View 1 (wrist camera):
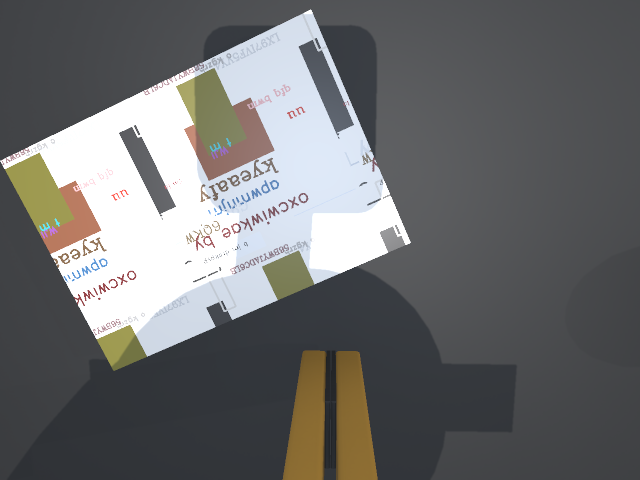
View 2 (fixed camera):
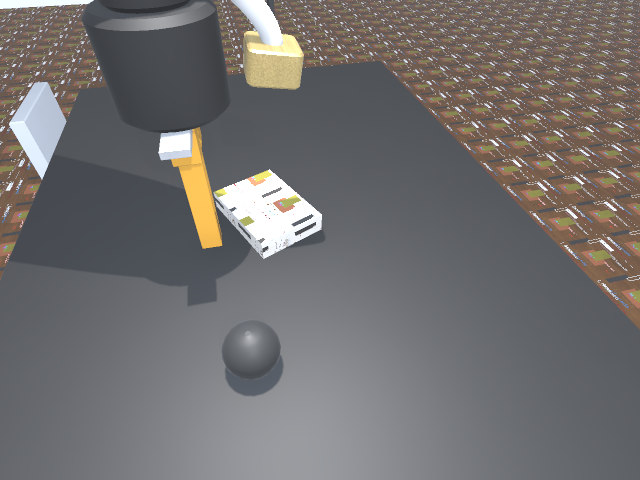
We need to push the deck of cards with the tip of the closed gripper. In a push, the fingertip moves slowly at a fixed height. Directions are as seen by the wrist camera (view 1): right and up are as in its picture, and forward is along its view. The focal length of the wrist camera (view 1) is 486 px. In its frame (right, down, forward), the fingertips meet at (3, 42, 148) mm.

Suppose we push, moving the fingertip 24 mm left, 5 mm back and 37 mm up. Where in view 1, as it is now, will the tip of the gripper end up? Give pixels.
(251, 257)

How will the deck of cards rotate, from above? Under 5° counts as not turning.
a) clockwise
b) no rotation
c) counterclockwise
b
